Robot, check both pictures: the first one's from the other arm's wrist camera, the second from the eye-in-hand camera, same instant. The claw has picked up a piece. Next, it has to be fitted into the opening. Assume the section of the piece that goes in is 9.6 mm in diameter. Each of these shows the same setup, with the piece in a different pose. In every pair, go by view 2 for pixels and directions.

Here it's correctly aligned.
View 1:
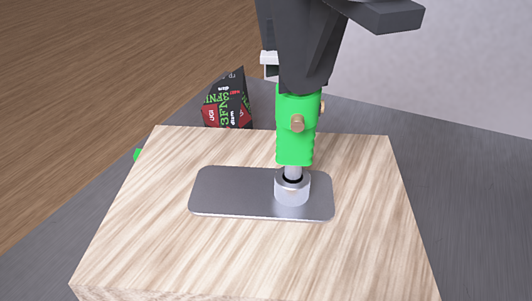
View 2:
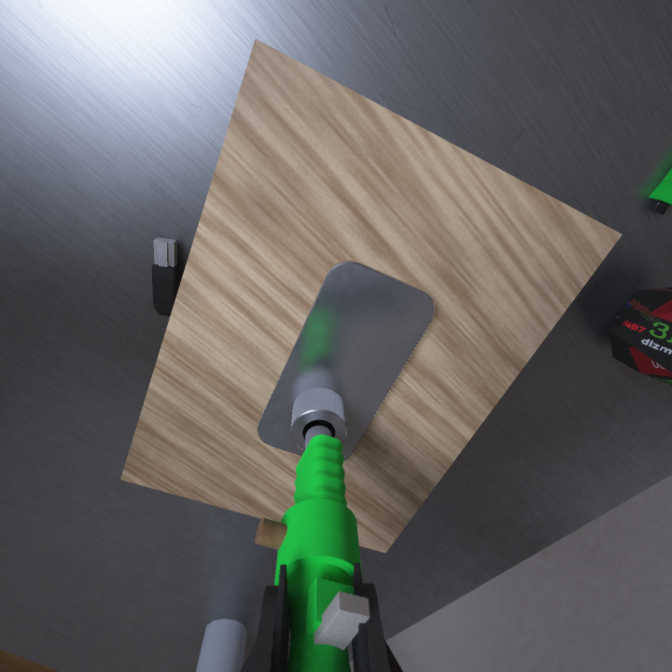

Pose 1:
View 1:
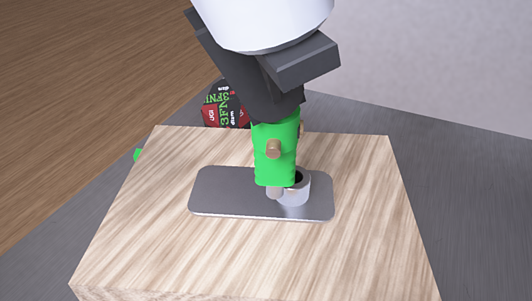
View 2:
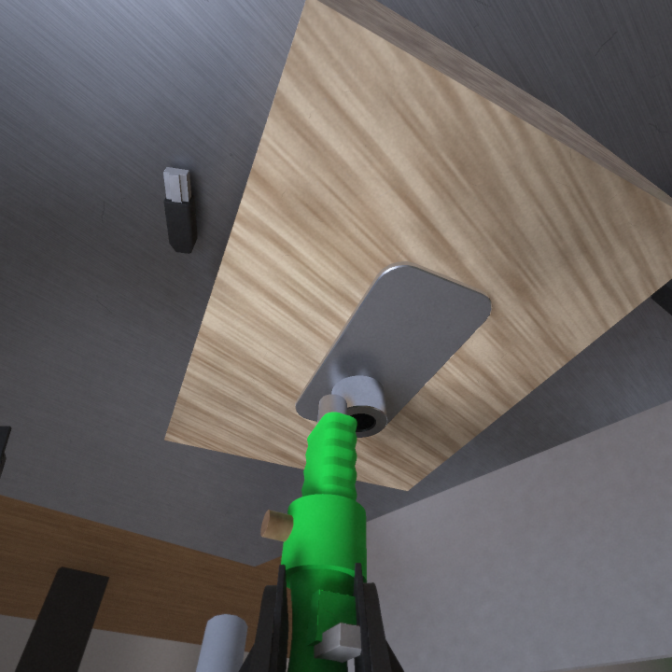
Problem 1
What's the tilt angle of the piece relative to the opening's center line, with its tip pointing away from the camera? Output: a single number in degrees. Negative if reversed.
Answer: 2

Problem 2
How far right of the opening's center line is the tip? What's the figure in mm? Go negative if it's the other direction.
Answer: -9.3

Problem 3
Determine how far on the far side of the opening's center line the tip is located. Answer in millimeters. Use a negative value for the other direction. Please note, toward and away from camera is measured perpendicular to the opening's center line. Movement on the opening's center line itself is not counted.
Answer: -15.4
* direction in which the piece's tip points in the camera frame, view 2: [0.04, -0.66, 0.75]

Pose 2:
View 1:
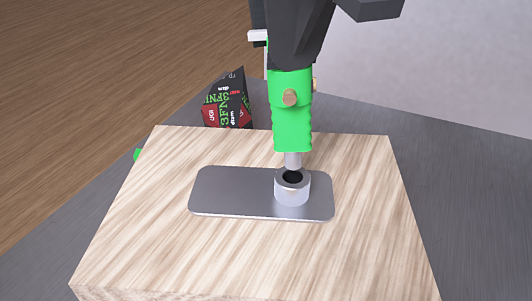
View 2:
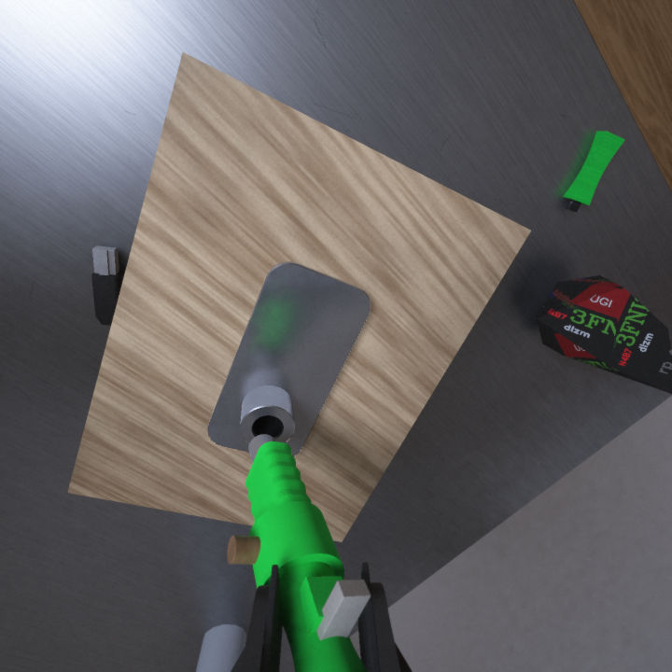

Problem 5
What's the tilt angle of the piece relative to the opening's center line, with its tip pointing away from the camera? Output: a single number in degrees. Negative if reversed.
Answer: 2

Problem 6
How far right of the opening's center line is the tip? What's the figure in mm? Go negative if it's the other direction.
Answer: -2.1

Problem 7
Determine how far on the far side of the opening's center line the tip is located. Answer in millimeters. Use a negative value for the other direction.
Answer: -0.8
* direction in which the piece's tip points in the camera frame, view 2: [-0.33, -0.40, 0.85]

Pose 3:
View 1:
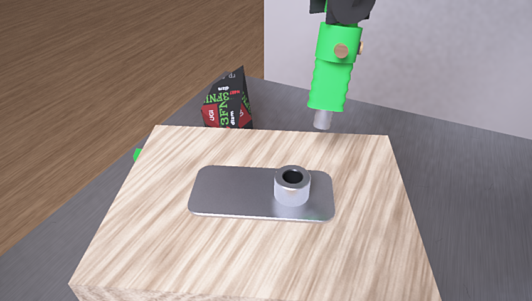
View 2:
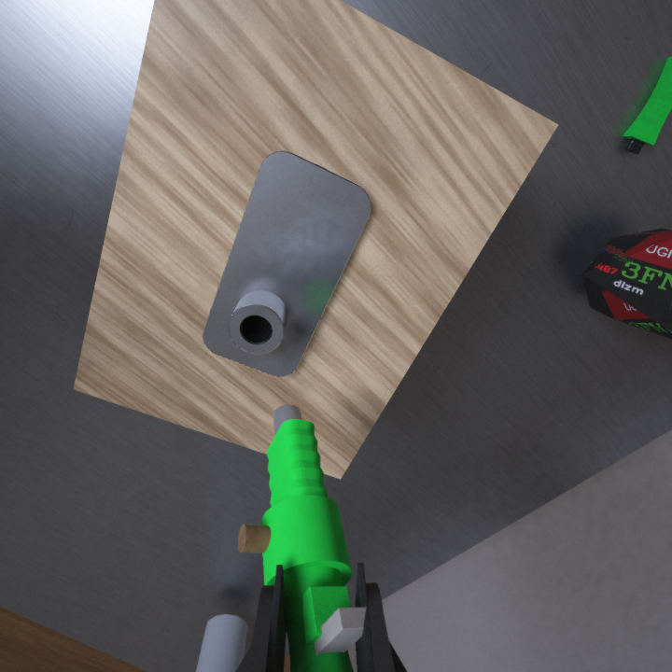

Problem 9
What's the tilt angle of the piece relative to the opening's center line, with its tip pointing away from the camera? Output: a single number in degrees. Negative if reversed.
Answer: -8

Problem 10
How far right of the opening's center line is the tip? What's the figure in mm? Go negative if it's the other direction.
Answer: 18.2

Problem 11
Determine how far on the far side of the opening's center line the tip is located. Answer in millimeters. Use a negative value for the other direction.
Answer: 17.8
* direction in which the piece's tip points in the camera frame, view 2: [-0.19, -0.60, 0.78]

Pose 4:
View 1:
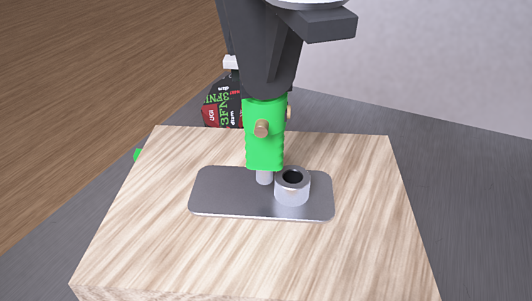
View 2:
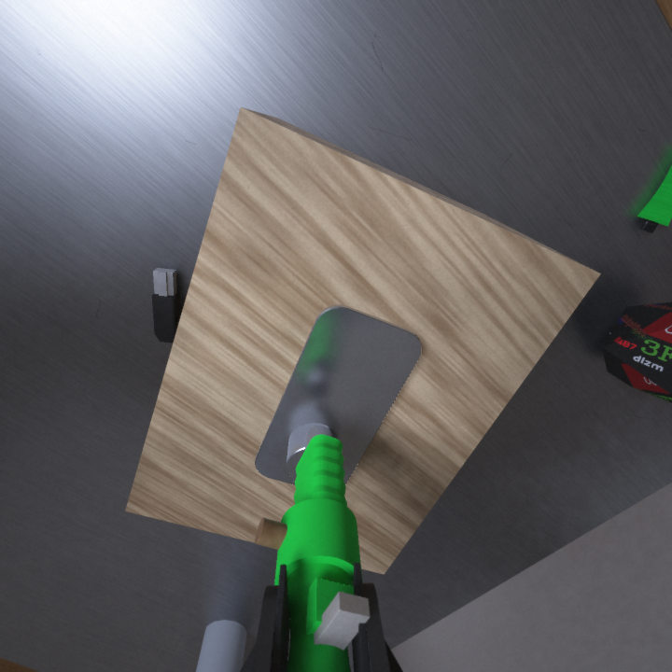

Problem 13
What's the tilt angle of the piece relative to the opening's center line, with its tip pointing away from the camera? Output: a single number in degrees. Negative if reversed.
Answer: 0

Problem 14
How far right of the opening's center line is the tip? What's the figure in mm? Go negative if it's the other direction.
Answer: 2.0

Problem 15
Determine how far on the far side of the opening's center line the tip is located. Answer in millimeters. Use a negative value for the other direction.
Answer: -16.2
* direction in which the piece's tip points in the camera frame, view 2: [-0.04, -0.44, 0.90]
